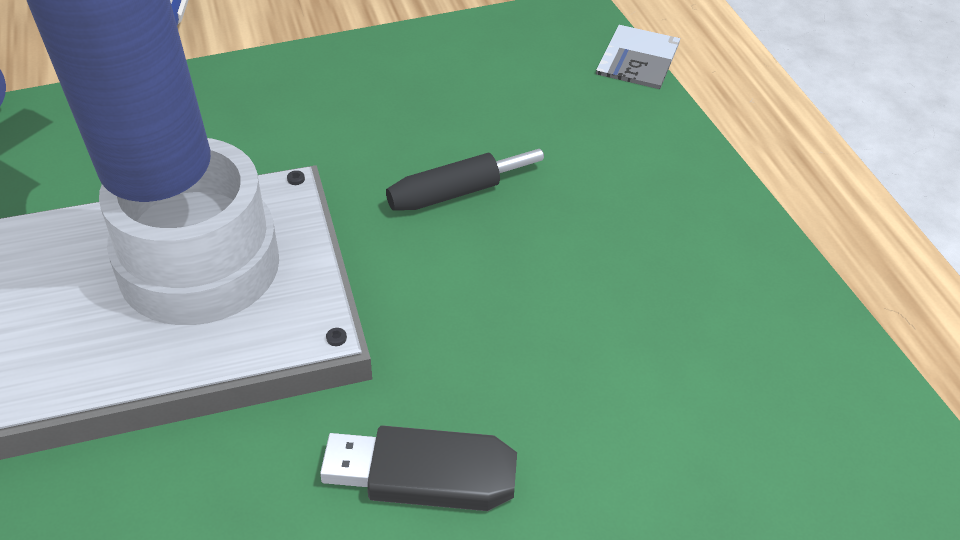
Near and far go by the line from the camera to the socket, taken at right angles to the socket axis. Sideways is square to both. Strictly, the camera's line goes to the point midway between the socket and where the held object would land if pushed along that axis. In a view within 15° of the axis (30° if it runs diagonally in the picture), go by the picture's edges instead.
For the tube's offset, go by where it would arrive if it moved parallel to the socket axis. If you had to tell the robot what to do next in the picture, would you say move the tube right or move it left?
I'd say move it right.

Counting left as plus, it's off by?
4 mm

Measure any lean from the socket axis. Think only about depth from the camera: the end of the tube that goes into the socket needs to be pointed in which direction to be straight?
Toward the camera

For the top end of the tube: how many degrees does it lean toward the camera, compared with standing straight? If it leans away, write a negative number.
+5°

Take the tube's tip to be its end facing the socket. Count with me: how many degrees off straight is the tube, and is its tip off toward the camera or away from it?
5 degrees, away from the camera.

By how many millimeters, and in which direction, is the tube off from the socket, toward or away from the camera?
6 mm away from the camera

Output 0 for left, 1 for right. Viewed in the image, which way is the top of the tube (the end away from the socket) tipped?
0

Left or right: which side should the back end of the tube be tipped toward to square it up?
Right
